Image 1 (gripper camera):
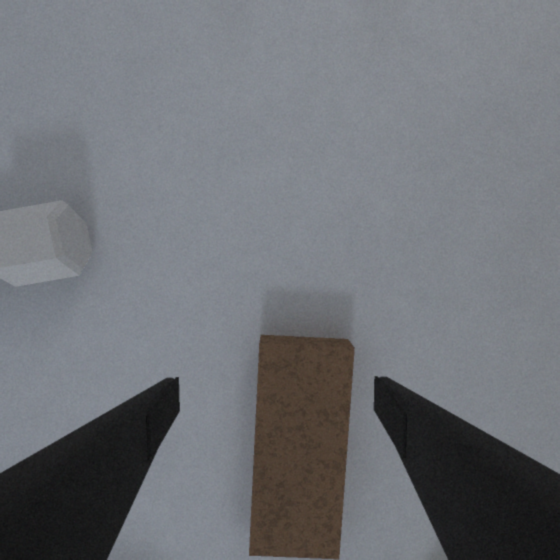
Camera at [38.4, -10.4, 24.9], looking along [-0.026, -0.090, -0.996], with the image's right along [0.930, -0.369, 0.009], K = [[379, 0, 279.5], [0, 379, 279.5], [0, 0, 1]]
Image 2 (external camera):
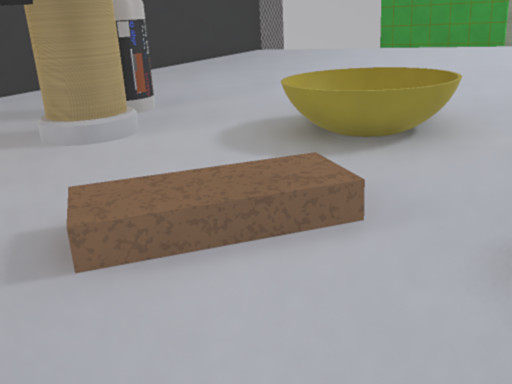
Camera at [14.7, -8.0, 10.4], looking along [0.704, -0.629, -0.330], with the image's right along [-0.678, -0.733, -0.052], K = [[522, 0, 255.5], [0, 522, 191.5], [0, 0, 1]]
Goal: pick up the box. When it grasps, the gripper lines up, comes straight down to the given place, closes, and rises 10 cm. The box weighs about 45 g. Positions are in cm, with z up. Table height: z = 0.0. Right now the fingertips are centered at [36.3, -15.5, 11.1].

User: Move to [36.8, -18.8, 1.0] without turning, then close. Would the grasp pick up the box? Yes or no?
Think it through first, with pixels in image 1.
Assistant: Open fingertips: [246, 375] and [358, 375]
Their height above the table: 1.0 cm
Way in: clear.
The fingers overlap it by 1.2 cm from their tips.
Width at the pads: 5.9 cm
Once gripped, the pads press on it head-on.
Weight: about 45 g
Center of mass: [299, 445], 4.8 cm horizontally from the middle of where it's gripped
The pads can hold that.
Answer: Yes
